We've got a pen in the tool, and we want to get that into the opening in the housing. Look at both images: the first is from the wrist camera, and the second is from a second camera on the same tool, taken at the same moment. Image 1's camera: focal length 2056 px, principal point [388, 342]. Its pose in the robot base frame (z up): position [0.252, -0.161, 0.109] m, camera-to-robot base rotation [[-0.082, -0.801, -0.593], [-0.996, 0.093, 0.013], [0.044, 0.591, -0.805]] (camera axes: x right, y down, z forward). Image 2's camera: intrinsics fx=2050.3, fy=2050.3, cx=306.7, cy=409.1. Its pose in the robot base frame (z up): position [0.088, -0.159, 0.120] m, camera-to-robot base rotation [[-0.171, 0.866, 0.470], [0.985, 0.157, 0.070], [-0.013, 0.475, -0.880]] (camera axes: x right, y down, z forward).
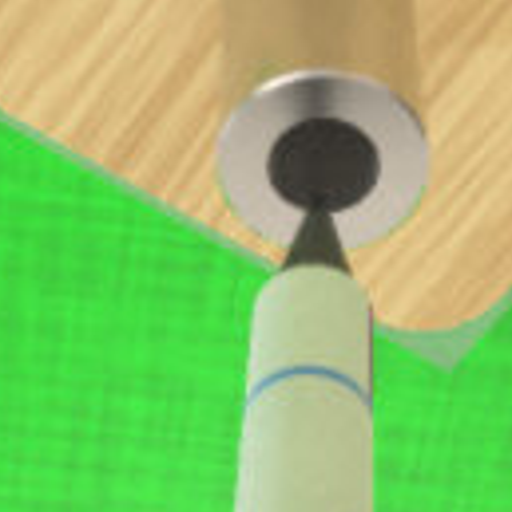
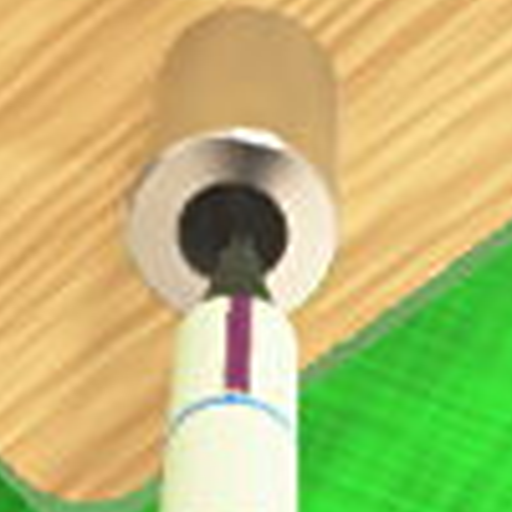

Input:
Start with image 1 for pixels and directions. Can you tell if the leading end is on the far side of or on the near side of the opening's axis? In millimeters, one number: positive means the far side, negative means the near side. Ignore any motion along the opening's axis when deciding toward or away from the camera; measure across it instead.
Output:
1.6

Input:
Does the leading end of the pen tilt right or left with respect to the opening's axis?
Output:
Right

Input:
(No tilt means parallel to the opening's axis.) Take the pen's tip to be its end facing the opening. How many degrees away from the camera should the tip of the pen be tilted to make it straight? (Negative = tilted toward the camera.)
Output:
-4°

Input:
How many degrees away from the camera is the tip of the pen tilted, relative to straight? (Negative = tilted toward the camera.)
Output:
4°
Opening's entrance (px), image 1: [323, 166]
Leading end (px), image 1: [318, 196]
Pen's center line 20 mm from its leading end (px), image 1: [313, 318]
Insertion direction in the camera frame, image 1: [-0.04, -0.59, 0.81]
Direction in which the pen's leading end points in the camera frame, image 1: [-0.01, -0.54, 0.84]
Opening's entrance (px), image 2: [232, 234]
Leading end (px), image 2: [240, 230]
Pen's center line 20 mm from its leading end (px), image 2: [235, 350]
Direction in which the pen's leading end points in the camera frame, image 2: [-0.01, -0.54, 0.84]
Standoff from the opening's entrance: 2.4 mm
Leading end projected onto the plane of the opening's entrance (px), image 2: [242, 219]
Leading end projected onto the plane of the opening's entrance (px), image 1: [318, 182]
